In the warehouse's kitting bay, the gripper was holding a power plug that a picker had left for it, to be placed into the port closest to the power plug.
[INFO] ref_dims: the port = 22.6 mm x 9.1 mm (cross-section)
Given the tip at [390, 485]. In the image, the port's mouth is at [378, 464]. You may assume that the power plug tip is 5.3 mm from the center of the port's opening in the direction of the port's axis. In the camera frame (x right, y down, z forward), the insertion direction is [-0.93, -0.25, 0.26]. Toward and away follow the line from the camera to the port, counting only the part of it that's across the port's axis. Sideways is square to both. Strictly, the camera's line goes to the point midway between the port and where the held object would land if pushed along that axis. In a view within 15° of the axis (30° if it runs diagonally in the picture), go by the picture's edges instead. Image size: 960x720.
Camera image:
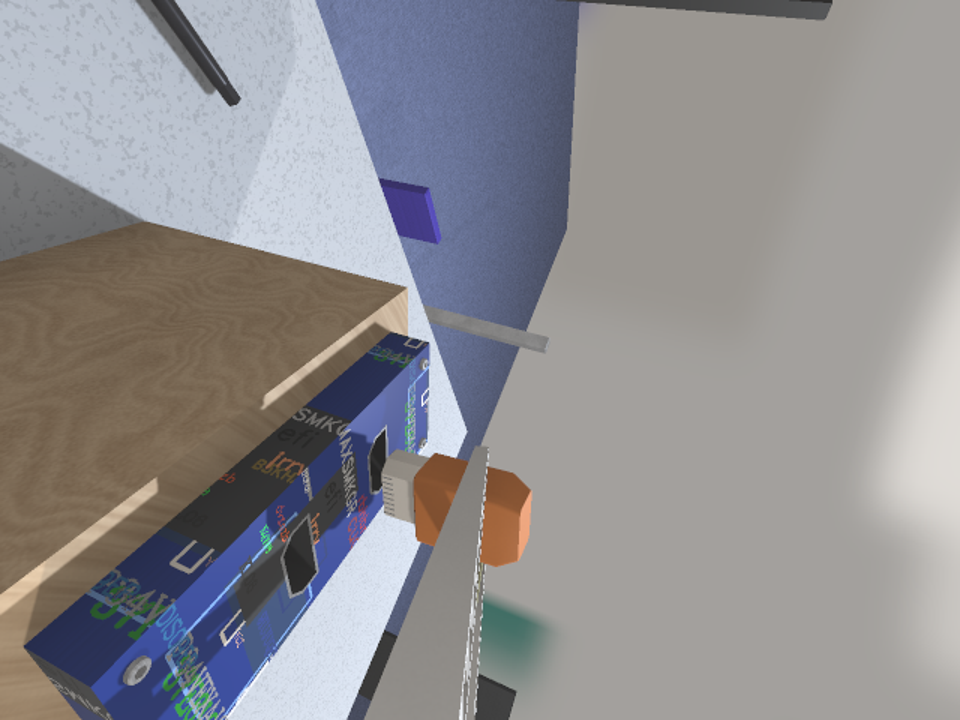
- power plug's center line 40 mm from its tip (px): [510, 521]
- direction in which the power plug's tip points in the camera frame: [-0.93, -0.16, 0.34]
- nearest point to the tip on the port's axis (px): [393, 469]
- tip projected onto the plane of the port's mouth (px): [375, 480]
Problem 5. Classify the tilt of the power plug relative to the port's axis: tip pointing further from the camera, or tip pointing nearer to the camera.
further
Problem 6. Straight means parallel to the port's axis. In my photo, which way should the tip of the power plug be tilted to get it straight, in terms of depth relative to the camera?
Toward the camera
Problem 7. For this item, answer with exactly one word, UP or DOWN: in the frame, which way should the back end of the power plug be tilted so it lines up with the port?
DOWN
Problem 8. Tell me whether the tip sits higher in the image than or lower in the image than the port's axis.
lower
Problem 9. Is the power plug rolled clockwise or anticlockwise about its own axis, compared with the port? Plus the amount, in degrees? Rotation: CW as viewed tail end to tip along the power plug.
clockwise, 7.7°
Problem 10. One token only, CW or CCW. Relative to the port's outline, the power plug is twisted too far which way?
CW
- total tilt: 7.2°
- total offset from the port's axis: 5.6 mm
